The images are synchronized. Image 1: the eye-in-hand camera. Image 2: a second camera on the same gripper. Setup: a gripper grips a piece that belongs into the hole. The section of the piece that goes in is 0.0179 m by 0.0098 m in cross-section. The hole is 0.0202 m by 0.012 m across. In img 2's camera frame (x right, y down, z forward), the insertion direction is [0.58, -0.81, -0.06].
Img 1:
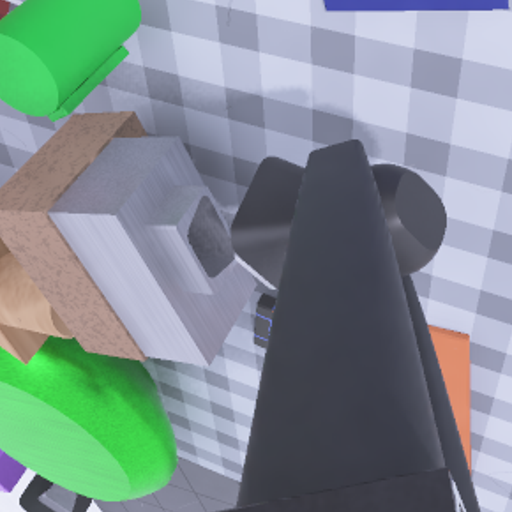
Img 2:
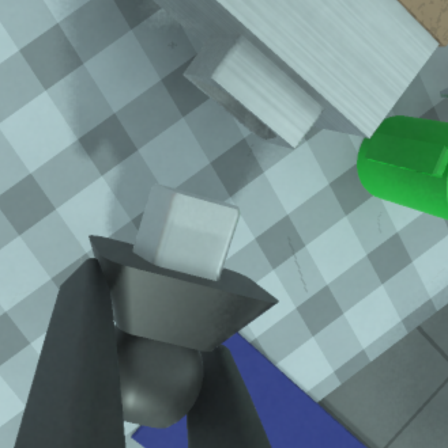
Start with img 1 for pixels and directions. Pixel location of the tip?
x=260, y=256
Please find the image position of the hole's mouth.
x=210, y=240
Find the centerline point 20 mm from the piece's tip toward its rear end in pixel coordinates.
x=326, y=237
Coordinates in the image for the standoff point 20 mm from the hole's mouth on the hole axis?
x=283, y=245
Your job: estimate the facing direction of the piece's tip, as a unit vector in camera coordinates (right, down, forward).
[-0.69, 0.27, 0.67]
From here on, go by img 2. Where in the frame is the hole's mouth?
x=238, y=111
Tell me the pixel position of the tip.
x=202, y=198
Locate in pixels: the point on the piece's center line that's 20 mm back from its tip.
x=170, y=297
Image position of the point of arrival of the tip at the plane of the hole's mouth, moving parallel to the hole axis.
x=258, y=120
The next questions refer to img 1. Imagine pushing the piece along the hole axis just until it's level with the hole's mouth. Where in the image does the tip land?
x=195, y=252
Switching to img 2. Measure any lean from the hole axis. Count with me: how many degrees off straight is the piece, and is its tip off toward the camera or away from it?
8 degrees, toward the camera.
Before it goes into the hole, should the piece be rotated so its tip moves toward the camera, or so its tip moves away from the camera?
It should be rotated so its tip moves away from the camera.
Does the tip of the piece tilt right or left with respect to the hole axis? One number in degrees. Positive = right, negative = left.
-19
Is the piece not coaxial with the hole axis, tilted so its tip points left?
yes
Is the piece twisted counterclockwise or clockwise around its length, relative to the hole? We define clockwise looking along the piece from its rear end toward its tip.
counterclockwise
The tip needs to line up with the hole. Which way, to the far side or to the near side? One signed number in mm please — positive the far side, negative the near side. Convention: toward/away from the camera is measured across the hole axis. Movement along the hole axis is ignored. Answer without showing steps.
4.4
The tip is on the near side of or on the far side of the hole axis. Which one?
near side
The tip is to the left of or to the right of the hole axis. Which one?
right
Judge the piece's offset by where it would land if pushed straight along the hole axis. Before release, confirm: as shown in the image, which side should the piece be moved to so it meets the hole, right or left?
Left
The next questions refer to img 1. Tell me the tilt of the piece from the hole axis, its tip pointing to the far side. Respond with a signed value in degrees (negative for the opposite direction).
15
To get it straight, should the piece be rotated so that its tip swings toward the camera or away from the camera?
Toward the camera
